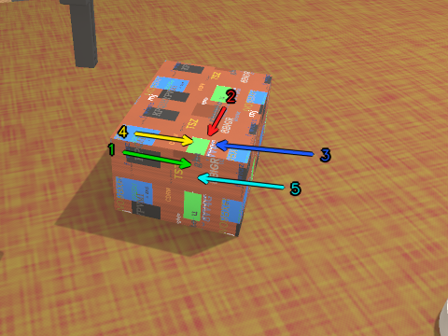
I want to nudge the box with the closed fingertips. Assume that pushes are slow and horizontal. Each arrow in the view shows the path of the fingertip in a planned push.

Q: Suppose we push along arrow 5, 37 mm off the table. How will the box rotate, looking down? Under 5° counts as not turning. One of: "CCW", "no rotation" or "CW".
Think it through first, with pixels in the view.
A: The push goes from (282, 187) to (199, 177).
In the view, it goes mostly left.
The center of mass is at (197, 138).
The push's line passes below the center of mass.
Pushing left, below the center of mass, turns it clockwise.
Answer: CW
